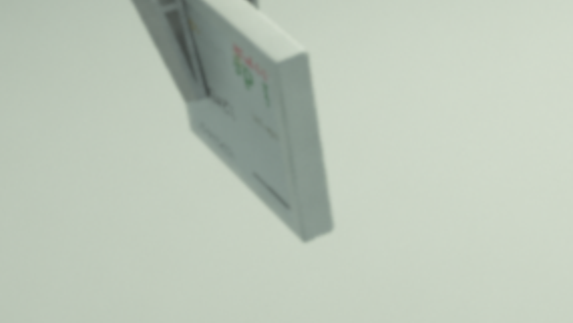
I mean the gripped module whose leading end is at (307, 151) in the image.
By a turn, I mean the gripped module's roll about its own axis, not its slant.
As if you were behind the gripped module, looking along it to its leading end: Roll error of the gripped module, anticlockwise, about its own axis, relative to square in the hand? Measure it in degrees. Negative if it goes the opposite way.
-6

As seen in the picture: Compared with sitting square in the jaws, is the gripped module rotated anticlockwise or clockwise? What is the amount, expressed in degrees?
Anticlockwise, 6°
